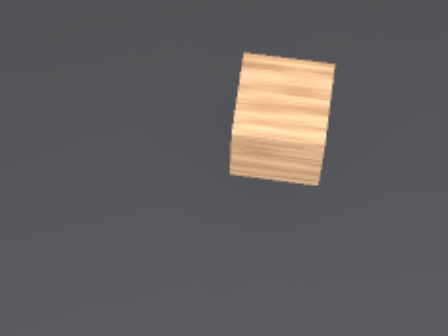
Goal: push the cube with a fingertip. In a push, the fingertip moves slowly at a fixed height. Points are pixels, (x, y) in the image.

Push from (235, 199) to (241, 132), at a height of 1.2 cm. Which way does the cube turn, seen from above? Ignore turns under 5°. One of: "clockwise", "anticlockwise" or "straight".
clockwise
